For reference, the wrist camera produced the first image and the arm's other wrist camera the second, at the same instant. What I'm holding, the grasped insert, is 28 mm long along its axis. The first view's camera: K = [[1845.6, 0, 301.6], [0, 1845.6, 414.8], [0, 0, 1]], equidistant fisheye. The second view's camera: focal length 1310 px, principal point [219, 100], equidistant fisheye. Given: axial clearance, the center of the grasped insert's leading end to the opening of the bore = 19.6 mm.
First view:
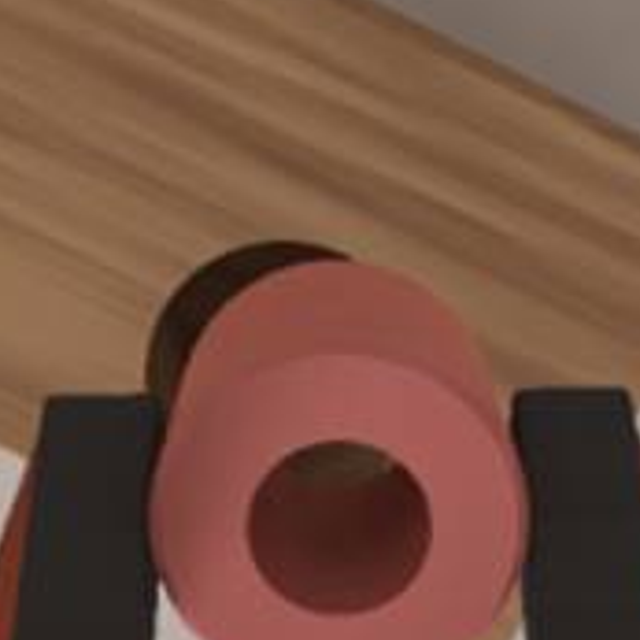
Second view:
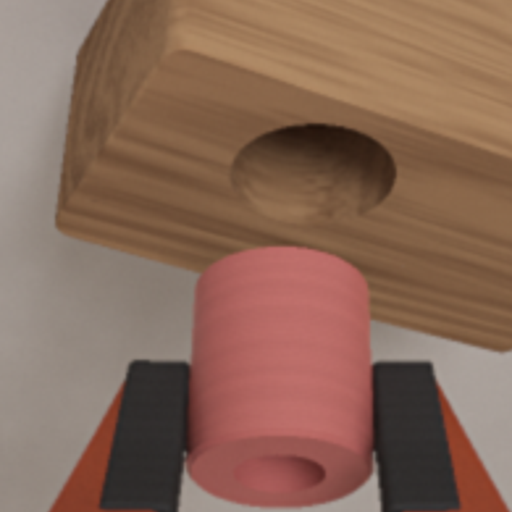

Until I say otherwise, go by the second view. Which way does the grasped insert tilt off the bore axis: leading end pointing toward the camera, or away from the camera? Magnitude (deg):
0°
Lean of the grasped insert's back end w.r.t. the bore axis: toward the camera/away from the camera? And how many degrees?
0°
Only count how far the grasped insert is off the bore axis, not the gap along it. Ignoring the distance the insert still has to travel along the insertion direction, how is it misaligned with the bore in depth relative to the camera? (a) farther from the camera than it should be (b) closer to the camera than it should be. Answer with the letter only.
a
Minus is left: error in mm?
-4.7 mm
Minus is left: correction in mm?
4.7 mm
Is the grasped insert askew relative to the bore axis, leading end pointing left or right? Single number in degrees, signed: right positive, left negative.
0
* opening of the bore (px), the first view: [283, 377]
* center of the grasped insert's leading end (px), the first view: [336, 414]
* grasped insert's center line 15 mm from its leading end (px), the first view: [338, 471]
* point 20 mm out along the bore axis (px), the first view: [277, 440]
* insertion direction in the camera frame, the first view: [0.01, -0.26, 0.96]
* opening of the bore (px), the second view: [313, 176]
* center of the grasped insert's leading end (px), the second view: [281, 295]
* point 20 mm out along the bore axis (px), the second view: [315, 291]
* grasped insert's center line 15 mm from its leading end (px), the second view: [280, 389]
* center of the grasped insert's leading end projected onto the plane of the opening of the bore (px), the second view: [281, 184]
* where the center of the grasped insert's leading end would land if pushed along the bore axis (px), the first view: [335, 356]
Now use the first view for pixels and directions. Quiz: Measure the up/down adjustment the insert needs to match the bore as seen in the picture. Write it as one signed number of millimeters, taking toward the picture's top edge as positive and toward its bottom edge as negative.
-2.0 mm
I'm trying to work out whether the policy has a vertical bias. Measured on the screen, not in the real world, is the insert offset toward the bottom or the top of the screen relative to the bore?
Top
